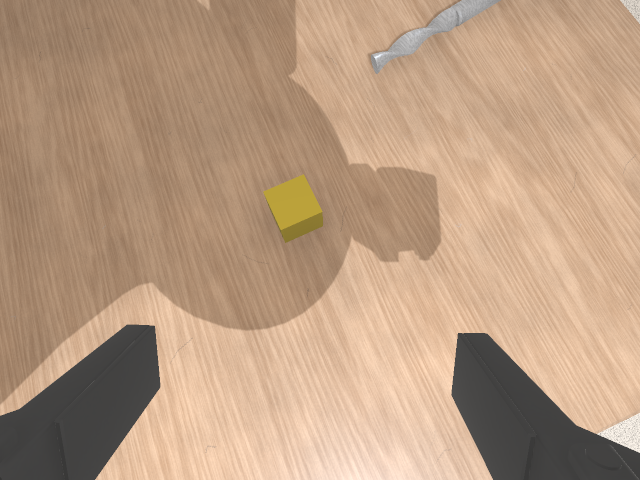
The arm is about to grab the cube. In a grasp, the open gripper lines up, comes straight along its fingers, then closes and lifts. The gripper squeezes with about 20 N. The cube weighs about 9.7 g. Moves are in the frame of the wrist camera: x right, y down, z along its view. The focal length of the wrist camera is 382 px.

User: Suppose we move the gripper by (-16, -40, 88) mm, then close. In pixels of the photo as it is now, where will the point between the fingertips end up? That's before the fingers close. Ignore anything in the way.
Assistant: (281, 227)

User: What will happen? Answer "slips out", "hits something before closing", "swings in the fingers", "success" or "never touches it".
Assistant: success

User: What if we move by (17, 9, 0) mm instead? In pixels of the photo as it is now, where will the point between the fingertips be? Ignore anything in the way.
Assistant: (368, 391)

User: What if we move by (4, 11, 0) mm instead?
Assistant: (319, 399)
